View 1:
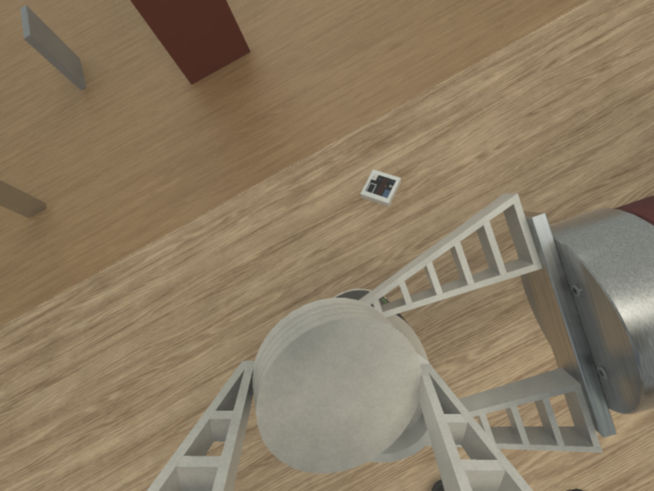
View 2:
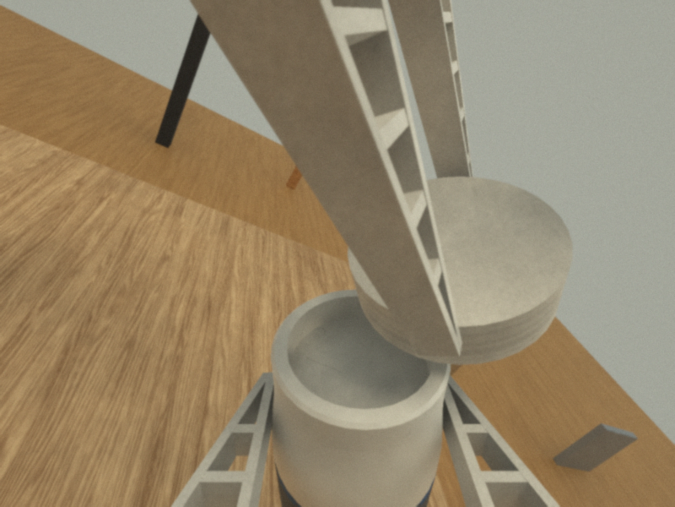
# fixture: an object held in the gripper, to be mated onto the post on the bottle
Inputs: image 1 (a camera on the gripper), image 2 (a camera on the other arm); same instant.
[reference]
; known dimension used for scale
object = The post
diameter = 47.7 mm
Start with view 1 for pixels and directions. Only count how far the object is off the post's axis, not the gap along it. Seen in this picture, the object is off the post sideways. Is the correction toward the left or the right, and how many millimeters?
Toward the right, 17 mm
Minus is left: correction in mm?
17 mm
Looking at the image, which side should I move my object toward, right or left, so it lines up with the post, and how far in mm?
Right, 17 mm
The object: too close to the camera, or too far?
Too close
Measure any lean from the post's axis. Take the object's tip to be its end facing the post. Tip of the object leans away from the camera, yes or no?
No
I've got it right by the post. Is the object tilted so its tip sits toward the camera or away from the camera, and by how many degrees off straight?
Tip toward the camera, 12°
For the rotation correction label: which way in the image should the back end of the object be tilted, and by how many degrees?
Left, 12°
